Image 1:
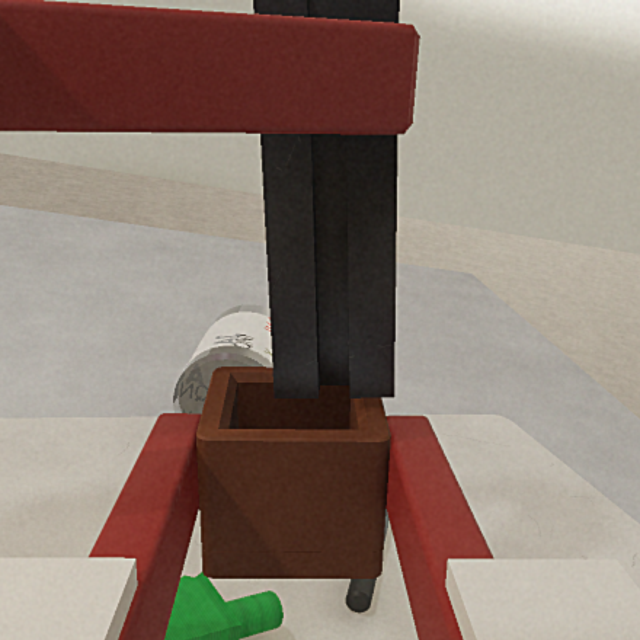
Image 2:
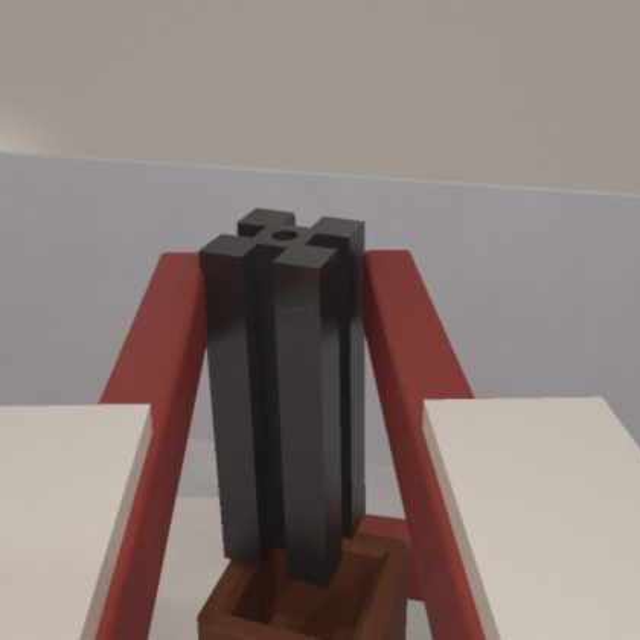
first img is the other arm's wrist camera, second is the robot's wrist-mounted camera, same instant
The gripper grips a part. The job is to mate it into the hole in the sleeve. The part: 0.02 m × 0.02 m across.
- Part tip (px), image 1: (336, 375)
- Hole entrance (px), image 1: (294, 398)
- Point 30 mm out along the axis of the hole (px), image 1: (296, 225)
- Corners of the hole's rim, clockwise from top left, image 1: (237, 375), (351, 376), (360, 426), (227, 425)
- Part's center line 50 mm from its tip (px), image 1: (330, 71)
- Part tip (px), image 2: (296, 535)
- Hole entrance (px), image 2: (308, 579)
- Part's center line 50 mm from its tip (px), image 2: (287, 294)
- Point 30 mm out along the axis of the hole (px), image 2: (307, 433)
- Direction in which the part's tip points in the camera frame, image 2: [0.03, 0.93, 0.37]
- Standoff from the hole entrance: 2.5 mm
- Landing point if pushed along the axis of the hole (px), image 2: (297, 546)
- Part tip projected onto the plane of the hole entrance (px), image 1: (335, 388)
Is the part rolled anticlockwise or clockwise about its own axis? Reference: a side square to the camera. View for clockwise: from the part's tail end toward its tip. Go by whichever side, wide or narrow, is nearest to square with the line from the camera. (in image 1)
Clockwise
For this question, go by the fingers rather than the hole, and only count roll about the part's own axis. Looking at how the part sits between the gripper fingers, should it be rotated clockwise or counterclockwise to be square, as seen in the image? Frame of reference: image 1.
Counterclockwise
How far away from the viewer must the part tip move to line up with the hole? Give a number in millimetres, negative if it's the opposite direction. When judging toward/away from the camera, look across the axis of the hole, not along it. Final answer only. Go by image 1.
-5.0
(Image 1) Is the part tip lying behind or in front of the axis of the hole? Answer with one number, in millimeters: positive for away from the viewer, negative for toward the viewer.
5.0
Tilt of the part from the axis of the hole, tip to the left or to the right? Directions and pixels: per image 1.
Right
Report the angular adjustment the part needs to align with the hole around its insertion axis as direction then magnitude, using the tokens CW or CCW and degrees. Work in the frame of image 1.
CCW 5
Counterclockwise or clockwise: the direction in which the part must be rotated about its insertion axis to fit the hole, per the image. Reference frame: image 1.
counterclockwise
